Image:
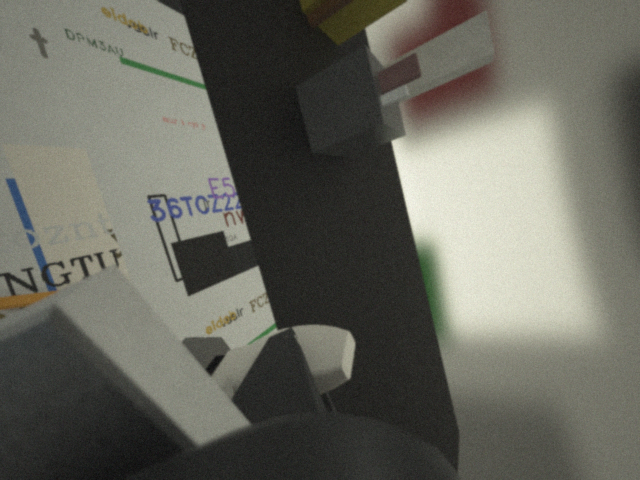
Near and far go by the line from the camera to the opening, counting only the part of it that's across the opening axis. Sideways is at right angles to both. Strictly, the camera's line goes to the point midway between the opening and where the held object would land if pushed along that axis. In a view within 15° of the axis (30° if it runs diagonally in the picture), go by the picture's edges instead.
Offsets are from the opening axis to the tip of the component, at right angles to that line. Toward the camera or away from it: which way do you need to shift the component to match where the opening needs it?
Away
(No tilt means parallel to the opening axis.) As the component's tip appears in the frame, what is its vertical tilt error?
Tip tilted down
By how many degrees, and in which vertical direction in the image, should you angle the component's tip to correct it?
8° up
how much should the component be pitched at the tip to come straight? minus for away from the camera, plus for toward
-2°
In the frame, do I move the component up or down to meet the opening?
down
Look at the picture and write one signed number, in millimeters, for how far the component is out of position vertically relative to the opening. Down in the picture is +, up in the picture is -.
-2.3 mm
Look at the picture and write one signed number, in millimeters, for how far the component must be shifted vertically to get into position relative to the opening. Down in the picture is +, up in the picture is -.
+2.3 mm
